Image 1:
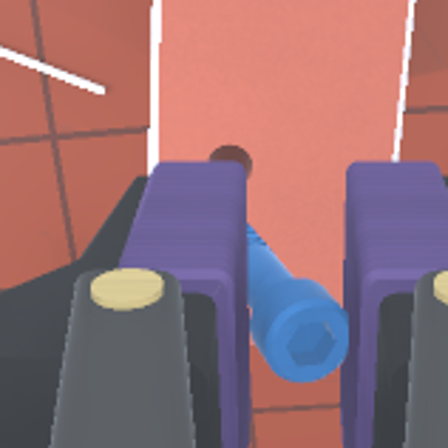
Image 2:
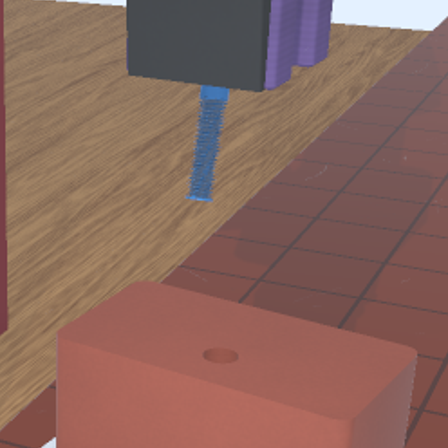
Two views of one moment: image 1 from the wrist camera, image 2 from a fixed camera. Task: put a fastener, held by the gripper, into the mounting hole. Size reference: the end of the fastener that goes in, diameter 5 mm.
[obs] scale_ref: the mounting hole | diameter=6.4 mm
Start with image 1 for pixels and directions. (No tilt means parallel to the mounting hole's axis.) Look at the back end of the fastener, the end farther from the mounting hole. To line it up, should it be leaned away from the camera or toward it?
Away
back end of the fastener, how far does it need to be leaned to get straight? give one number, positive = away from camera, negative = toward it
+6°
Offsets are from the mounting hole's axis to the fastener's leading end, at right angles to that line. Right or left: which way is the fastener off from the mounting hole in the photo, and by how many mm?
Left, 1.7 mm
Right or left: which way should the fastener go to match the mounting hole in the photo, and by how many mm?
Right, 1.7 mm
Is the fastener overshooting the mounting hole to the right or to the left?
left
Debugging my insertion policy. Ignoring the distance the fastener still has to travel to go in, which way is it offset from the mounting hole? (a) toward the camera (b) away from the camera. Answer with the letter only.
a
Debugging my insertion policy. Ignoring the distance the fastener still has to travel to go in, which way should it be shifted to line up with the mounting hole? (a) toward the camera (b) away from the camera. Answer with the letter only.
b
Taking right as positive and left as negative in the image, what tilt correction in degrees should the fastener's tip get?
18°
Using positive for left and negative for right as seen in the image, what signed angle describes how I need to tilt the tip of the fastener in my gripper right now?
-18°
